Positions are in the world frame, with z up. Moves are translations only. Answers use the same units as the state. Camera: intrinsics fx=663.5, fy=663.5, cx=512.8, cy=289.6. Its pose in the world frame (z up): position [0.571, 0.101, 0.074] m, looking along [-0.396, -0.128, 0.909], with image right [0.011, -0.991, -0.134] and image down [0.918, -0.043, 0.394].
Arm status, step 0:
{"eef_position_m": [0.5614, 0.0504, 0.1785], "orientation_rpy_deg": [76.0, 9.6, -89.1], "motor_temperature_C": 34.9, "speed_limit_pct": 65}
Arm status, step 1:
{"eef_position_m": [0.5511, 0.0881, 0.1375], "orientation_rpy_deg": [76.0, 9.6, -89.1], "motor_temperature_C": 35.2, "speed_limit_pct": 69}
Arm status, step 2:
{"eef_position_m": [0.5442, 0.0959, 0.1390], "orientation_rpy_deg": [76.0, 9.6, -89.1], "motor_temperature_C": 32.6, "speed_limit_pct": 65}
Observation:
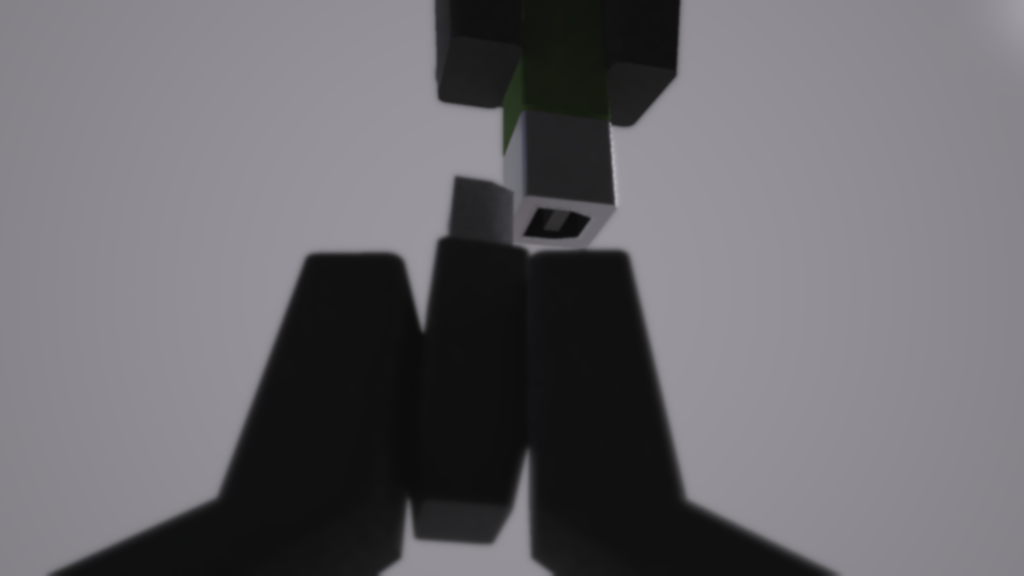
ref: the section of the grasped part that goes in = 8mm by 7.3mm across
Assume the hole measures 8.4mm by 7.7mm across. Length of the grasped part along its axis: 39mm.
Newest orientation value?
[76.0, 9.6, -89.1]

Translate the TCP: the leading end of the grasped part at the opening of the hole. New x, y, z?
[0.5428, 0.0848, 0.1461]

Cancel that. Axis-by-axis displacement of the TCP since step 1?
[-0.0069, 0.0078, 0.0015]

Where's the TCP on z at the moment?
0.1390 m
